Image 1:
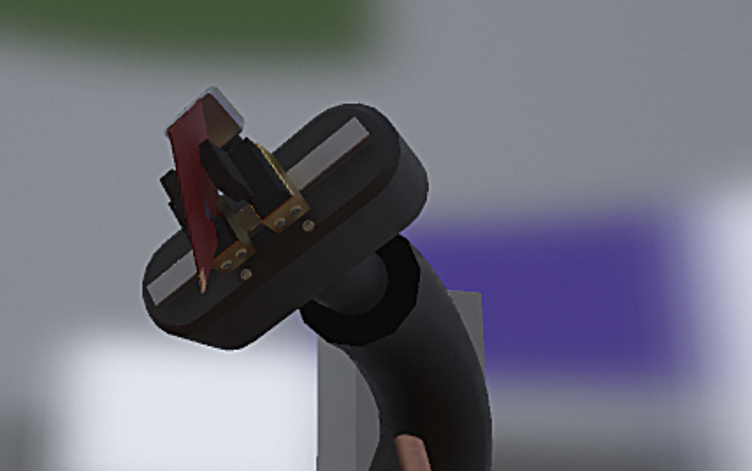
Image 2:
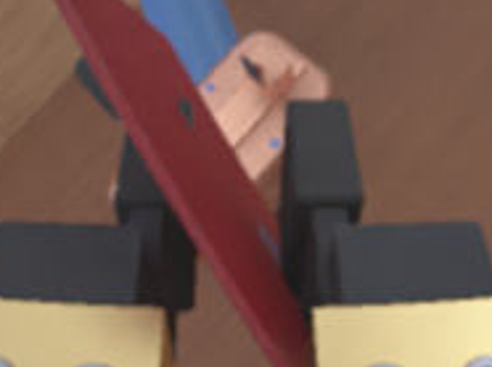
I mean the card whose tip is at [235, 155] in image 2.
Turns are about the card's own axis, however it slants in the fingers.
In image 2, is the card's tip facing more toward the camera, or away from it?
Away

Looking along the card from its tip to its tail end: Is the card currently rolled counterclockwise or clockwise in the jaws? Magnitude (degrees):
31° clockwise
